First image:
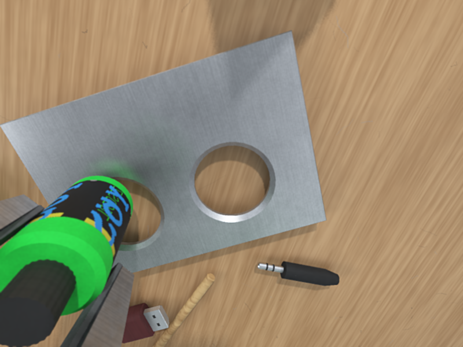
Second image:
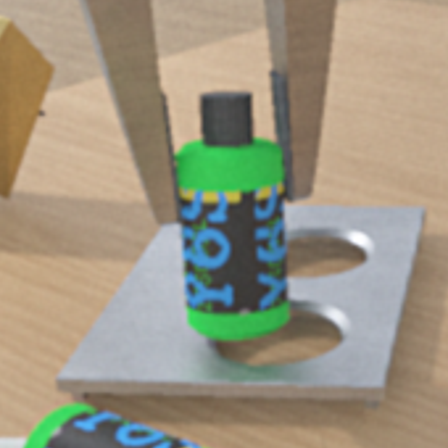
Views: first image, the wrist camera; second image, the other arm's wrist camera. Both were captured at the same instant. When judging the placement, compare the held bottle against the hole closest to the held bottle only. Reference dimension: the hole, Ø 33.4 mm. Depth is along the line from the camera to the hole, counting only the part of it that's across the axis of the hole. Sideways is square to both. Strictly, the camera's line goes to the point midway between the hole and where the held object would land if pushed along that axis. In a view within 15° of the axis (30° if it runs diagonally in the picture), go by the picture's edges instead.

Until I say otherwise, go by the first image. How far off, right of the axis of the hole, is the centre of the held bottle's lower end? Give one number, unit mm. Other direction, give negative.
-10

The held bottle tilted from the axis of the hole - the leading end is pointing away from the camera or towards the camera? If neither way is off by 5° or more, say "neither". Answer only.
Away

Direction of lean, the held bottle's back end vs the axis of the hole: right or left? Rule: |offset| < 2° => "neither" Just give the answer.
Right

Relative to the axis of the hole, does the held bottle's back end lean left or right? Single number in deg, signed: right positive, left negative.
5

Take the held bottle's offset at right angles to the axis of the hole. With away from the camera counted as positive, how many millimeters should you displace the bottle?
2 mm
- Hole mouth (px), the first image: (121, 216)
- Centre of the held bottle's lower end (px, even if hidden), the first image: (101, 203)
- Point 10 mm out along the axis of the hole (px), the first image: (113, 228)
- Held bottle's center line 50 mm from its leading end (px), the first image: (41, 290)
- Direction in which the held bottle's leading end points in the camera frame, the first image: [-0.19, -0.30, 0.93]
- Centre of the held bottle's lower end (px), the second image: (238, 326)
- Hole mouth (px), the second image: (278, 330)
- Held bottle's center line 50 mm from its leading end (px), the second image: (227, 131)
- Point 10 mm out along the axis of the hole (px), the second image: (275, 296)
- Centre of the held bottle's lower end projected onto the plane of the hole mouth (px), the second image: (239, 336)
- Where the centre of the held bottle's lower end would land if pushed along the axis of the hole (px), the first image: (104, 200)

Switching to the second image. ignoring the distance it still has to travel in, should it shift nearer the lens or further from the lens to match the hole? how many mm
further from the lens, 1 mm
